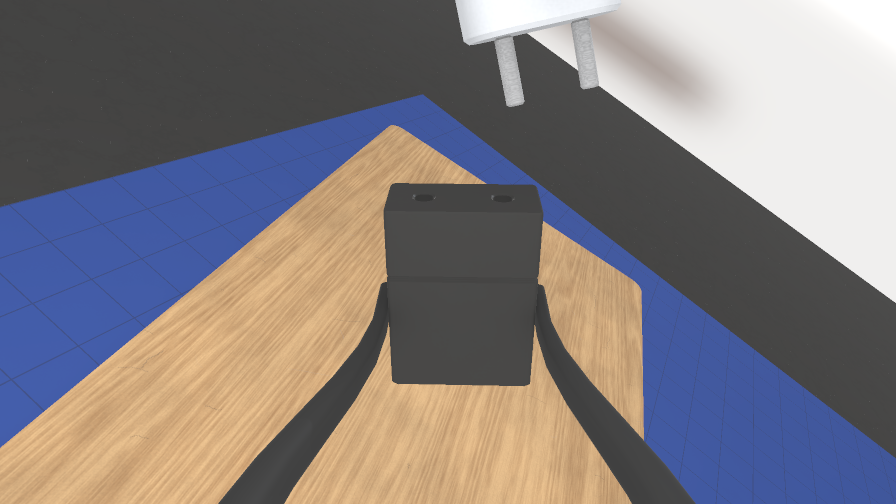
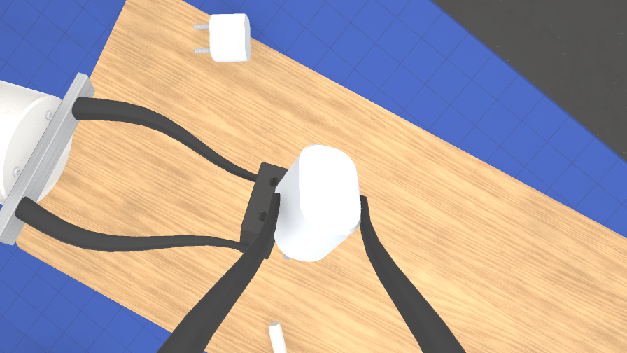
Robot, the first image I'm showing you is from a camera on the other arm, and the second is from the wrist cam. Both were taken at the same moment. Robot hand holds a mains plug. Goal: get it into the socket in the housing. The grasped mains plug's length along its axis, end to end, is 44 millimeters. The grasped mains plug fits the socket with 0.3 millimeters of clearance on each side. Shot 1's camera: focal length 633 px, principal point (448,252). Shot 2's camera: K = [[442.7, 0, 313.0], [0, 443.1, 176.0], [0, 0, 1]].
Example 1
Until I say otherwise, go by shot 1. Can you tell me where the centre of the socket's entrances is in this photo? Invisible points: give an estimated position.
(463,197)
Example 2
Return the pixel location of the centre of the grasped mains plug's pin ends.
(553,96)
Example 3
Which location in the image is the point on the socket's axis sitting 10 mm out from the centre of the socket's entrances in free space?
(463,157)
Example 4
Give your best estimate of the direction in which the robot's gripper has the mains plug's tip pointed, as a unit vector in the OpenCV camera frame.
[0.22, 0.94, 0.26]
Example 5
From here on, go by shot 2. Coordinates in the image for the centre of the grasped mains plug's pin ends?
(286,234)
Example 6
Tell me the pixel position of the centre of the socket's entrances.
(268,198)
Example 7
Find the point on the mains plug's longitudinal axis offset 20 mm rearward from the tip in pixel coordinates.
(305,214)
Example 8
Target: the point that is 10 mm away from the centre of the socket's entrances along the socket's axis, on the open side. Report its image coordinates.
(270,191)
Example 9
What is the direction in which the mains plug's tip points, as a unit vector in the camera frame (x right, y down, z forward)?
[-0.41, 0.50, 0.76]
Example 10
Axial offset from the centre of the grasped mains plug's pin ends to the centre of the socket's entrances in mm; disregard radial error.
21 mm
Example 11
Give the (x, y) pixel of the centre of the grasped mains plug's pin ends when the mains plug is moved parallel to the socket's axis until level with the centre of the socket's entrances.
(281,246)
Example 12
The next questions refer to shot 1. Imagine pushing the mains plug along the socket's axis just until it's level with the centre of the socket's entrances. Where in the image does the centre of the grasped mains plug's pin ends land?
(546,179)
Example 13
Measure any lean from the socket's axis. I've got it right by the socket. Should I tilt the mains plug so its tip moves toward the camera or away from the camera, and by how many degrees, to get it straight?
Tip away from the camera, 11°
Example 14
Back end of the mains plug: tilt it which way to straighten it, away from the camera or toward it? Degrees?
Toward the camera, 11°
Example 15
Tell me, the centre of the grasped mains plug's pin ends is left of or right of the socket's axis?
Right
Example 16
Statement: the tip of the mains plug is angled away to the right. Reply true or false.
true
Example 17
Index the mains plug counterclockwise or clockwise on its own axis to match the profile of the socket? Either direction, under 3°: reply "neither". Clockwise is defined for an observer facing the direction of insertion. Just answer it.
Clockwise
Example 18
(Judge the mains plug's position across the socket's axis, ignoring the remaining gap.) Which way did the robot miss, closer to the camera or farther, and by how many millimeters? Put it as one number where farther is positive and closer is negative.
+14 mm
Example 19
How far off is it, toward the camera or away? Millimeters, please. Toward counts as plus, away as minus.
-14 mm
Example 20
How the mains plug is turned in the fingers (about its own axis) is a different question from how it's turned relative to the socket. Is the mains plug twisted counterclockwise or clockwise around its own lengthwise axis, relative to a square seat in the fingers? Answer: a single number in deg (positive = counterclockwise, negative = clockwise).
+4
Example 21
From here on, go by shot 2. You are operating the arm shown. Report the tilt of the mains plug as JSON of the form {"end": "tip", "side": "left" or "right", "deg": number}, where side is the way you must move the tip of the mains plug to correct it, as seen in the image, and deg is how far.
{"end": "tip", "side": "right", "deg": 11}
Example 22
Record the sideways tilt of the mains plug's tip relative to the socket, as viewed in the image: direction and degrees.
Left, 11°
